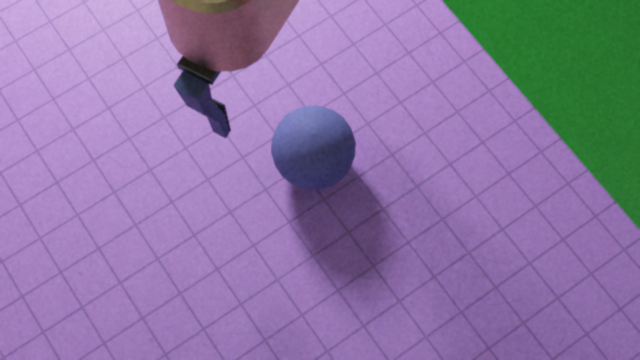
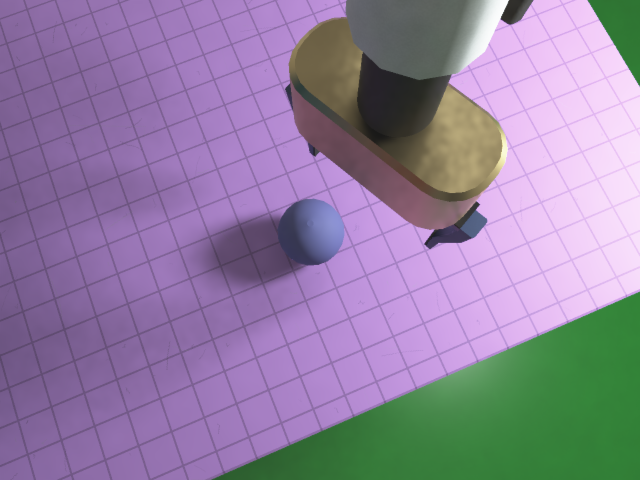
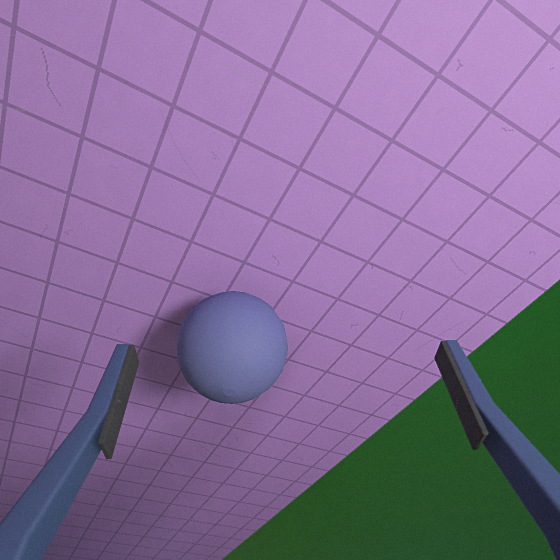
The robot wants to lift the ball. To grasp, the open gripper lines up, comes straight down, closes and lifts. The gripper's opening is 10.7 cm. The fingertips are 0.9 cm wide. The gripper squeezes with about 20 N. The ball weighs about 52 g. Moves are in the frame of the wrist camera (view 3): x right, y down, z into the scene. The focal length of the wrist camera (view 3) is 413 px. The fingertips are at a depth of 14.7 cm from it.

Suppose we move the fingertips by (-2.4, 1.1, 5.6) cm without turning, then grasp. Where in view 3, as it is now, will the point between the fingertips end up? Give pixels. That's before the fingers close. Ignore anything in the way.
(238, 353)

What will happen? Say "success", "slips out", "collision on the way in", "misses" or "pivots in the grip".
success

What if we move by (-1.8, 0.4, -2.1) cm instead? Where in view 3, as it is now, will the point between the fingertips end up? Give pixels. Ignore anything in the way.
(232, 376)

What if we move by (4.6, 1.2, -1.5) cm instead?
(433, 395)

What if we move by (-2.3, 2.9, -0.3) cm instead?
(223, 435)

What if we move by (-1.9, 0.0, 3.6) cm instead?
(244, 336)
